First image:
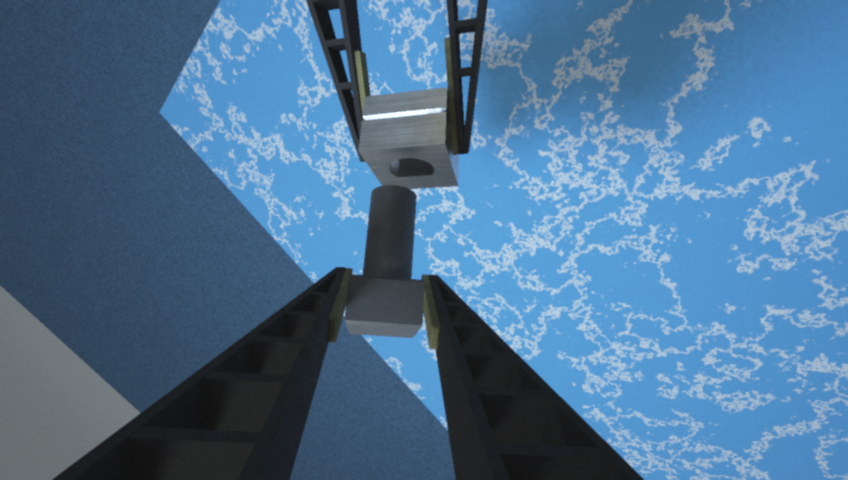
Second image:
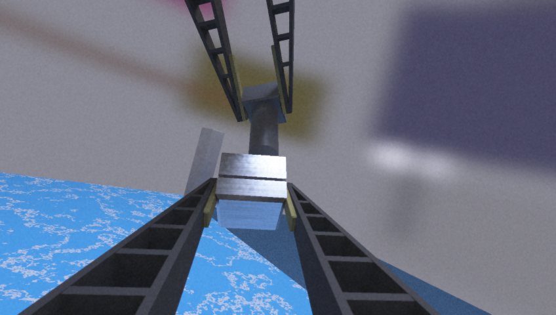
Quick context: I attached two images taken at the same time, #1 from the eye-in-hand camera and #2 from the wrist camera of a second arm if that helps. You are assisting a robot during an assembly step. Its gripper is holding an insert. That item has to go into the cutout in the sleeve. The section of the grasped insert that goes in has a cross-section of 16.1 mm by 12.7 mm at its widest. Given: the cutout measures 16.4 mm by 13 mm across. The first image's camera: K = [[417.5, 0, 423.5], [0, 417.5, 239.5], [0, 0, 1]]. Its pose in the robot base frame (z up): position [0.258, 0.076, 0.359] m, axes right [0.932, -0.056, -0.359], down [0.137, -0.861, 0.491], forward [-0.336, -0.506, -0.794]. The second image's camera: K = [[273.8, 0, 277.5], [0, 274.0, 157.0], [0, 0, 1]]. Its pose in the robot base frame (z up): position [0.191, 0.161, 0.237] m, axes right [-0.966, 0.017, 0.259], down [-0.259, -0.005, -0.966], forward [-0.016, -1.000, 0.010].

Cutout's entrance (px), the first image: (411, 169)
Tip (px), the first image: (394, 195)
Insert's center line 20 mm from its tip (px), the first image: (389, 249)
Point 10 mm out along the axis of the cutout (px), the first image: (410, 194)
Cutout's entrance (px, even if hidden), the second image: (252, 173)
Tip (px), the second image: (263, 155)
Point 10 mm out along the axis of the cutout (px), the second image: (253, 158)
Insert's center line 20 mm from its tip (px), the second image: (264, 128)
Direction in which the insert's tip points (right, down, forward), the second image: [0.01, 0.78, -0.62]
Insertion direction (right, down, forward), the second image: [0.01, 0.77, -0.64]
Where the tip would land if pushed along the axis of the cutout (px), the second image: (263, 171)
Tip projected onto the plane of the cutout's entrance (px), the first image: (396, 168)
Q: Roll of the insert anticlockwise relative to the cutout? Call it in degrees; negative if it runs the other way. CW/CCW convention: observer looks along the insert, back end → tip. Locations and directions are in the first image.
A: -20
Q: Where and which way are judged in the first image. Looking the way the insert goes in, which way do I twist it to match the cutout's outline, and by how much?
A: Counterclockwise, 20°
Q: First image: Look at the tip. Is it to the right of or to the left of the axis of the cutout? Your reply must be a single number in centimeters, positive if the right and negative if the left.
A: -0.6
